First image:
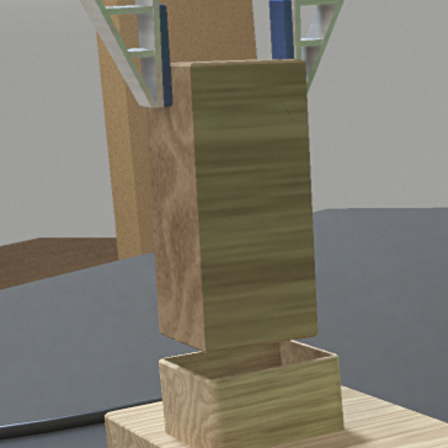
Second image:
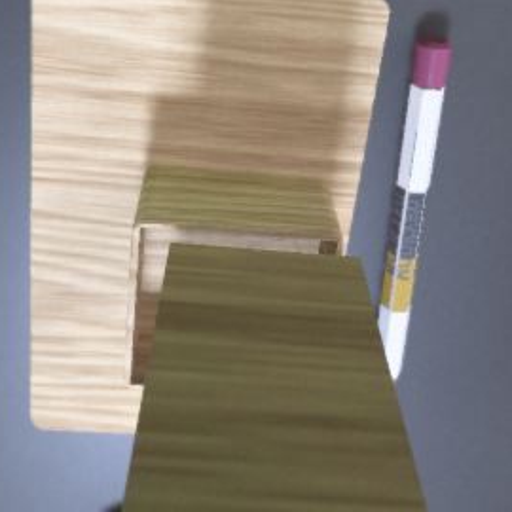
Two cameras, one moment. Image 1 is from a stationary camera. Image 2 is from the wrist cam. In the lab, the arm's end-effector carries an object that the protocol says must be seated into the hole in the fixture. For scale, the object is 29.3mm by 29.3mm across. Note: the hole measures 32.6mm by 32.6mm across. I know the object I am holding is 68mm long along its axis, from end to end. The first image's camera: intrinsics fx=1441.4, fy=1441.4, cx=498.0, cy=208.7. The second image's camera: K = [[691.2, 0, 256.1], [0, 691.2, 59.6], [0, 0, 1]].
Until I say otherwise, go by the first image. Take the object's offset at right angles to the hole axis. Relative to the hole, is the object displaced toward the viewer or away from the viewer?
Toward the viewer
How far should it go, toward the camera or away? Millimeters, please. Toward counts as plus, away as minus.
-5.1 mm
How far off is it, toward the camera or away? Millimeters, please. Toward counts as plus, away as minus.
+5.1 mm
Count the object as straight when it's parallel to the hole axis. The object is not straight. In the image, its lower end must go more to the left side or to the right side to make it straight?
right
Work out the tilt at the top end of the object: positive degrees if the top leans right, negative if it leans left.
+2°
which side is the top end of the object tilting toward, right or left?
right
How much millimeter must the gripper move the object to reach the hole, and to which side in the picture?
1.9 mm to the right
